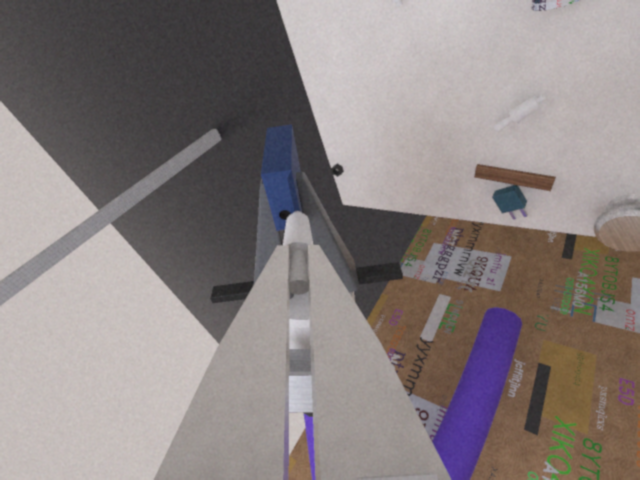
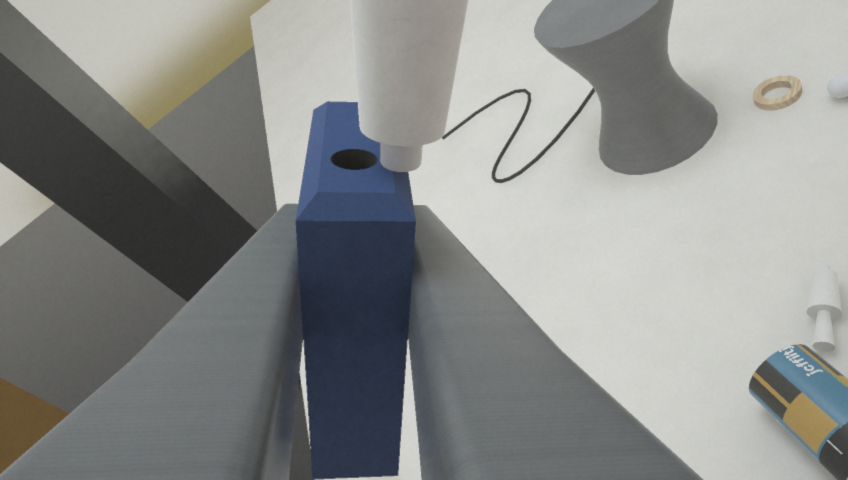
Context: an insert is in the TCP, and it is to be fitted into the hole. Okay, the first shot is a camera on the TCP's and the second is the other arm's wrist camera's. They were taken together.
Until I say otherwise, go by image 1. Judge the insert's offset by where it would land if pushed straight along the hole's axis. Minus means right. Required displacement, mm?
6.2 mm
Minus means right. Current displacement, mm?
-6.2 mm
